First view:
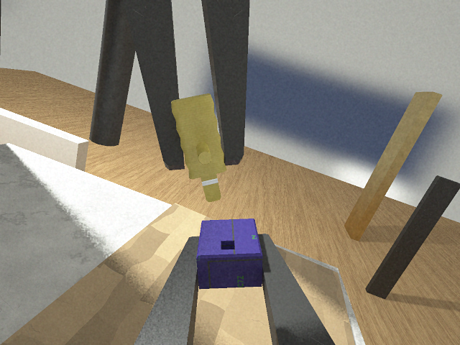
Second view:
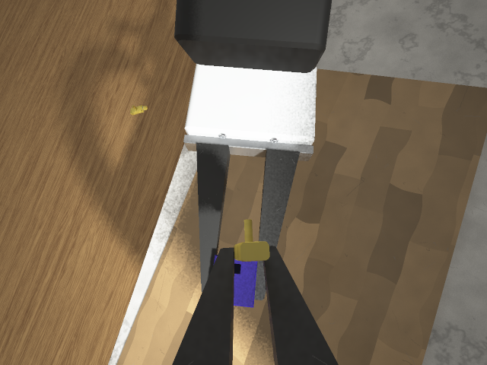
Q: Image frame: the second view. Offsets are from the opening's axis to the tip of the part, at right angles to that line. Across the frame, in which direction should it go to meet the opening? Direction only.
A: left

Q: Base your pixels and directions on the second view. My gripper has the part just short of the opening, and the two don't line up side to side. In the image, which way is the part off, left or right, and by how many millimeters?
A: Right, 5.0 mm

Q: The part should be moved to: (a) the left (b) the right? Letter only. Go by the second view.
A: a

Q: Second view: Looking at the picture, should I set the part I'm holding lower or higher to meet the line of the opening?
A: lower

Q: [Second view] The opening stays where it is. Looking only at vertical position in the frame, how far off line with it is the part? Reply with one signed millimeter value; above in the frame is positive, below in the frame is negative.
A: +8.9 mm

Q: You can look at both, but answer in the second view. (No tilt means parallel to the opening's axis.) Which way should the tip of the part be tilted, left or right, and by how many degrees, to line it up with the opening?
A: Right, 8 degrees
